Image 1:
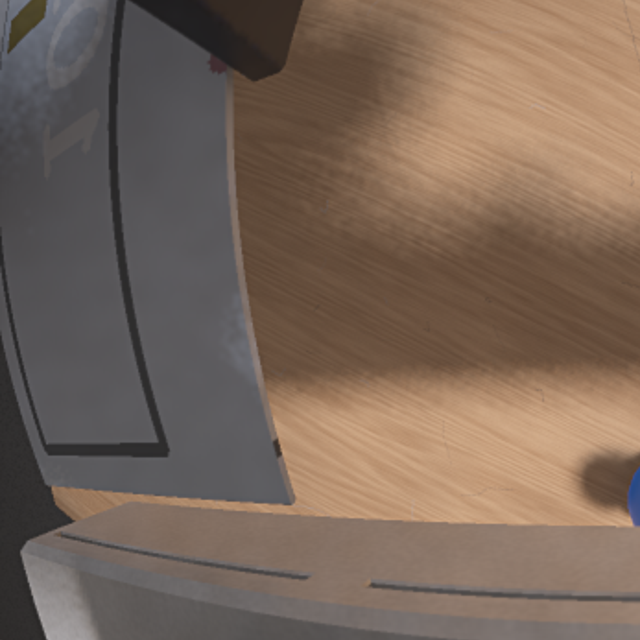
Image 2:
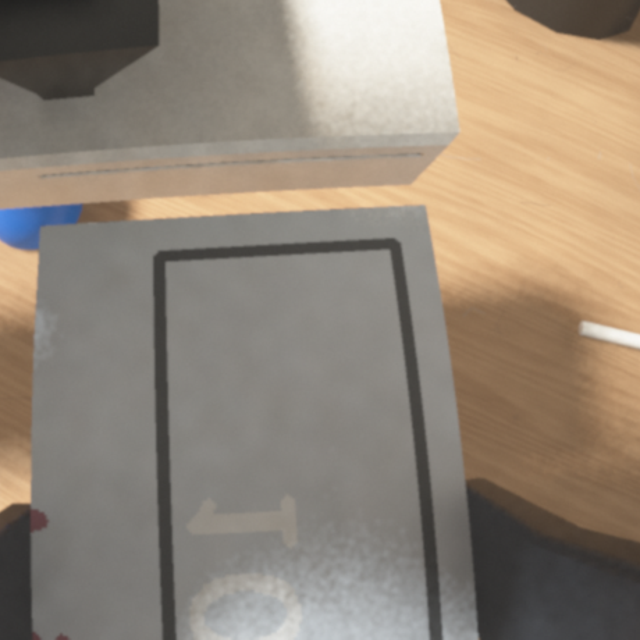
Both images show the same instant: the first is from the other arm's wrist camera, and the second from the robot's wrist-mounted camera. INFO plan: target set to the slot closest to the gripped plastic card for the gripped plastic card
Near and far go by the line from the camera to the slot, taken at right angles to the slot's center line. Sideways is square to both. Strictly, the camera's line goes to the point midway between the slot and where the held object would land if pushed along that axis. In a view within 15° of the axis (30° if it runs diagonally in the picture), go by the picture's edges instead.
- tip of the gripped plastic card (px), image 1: [136, 493]
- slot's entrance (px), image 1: [148, 552]
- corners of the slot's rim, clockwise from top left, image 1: [56, 535], [63, 532], [304, 572], [297, 577]
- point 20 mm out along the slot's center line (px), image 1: [123, 384]
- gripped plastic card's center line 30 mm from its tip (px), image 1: [74, 238]
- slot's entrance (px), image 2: [230, 163]
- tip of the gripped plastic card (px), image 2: [232, 214]
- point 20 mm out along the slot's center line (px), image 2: [239, 307]
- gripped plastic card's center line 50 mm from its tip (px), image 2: [253, 595]
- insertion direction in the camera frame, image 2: [-0.05, -0.99, 0.13]
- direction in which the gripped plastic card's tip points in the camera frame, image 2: [-0.04, -0.92, 0.38]
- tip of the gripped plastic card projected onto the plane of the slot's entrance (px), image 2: [230, 163]
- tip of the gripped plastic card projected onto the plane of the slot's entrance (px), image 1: [148, 552]
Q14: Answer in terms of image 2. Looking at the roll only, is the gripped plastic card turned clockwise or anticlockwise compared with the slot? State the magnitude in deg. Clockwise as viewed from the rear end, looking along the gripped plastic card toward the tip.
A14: 0.0 deg
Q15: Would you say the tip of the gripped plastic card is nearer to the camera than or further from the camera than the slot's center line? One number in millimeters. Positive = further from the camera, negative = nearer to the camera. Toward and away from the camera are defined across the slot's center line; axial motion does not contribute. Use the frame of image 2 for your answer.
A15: 0.0
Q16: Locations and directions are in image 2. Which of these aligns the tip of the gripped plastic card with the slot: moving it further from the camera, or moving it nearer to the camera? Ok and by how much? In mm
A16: 0.0 mm
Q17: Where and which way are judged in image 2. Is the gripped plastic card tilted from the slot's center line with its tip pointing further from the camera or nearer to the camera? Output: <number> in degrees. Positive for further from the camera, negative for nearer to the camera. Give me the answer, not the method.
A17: +15.1
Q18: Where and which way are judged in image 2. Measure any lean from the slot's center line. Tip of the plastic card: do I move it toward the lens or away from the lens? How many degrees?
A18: Toward the lens, 15.1°
